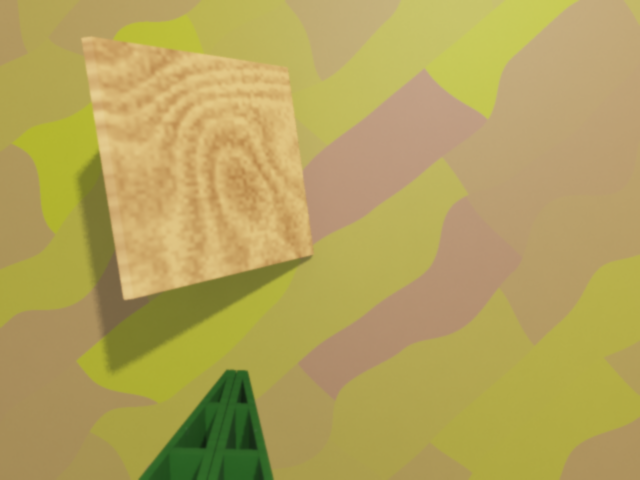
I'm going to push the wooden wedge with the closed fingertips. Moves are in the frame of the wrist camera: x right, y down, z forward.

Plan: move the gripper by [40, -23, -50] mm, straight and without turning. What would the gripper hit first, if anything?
Nothing
